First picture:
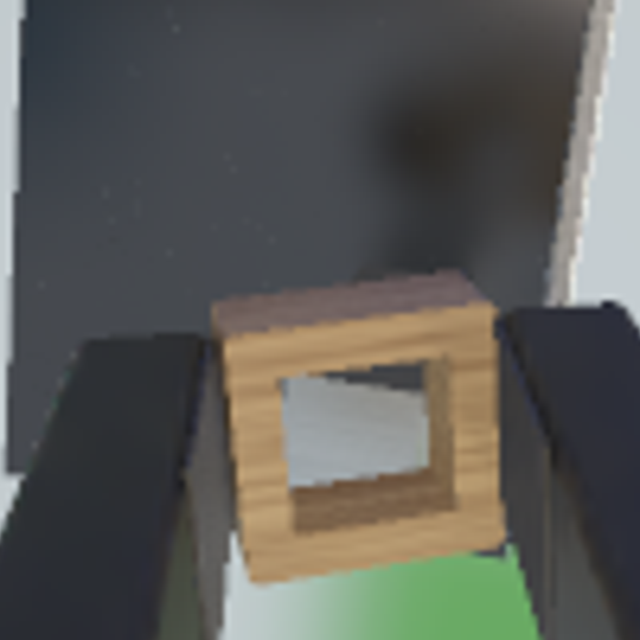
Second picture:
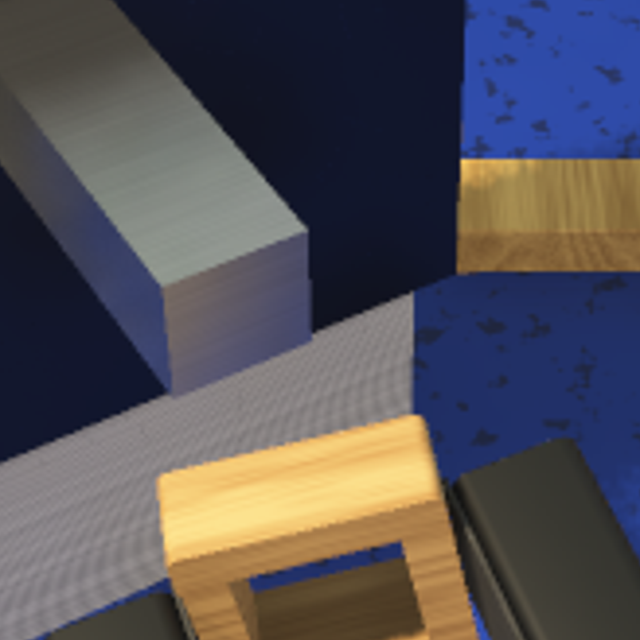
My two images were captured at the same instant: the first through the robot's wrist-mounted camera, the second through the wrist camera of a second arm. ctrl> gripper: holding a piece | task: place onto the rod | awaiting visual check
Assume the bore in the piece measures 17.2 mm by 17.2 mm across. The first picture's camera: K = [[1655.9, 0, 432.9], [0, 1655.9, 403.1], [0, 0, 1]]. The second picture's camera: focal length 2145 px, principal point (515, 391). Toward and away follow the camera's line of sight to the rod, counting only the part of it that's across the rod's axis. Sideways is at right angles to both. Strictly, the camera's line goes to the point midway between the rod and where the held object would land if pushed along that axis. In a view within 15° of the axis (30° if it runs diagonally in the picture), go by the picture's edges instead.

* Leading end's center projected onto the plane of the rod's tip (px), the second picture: (226, 406)
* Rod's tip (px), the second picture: (239, 315)
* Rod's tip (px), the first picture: (346, 448)
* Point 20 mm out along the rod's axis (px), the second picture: (335, 437)
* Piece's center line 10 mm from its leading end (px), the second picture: (329, 600)
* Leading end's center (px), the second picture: (315, 525)
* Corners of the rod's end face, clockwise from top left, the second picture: (161, 287), (307, 229), (311, 342), (173, 399)
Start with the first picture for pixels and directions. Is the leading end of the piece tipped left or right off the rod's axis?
Left
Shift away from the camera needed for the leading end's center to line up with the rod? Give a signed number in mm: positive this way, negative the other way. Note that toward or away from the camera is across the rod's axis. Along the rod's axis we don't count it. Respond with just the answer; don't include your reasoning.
12.7
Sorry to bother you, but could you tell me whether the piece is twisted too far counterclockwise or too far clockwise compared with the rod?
Counterclockwise
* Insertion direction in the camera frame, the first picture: [0.13, -0.32, 0.94]
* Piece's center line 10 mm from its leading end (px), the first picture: (367, 441)
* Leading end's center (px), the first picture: (348, 405)
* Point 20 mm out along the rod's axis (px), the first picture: (313, 511)
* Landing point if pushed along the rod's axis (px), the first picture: (378, 352)
